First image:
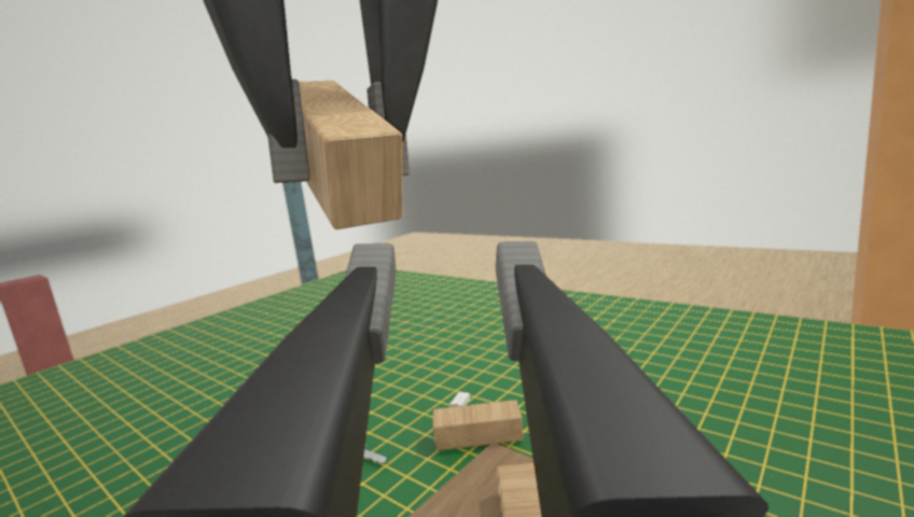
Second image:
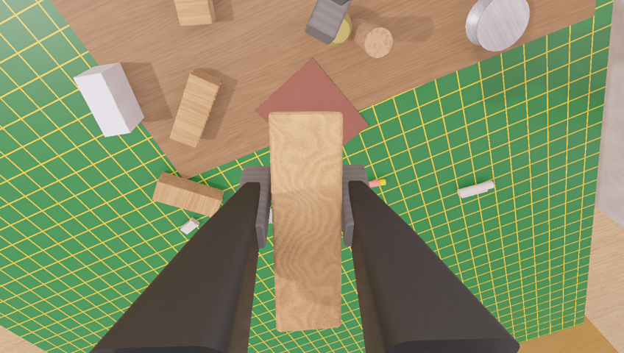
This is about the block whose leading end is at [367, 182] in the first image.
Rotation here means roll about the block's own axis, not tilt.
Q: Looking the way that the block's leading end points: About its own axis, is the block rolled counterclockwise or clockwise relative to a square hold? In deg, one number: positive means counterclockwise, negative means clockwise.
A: -4
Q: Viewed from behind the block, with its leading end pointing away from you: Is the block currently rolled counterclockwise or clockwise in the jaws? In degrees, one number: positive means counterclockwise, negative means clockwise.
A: -4
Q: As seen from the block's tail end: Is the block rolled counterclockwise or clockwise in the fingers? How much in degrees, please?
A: clockwise, 4 degrees
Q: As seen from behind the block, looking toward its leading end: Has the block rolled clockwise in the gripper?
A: yes
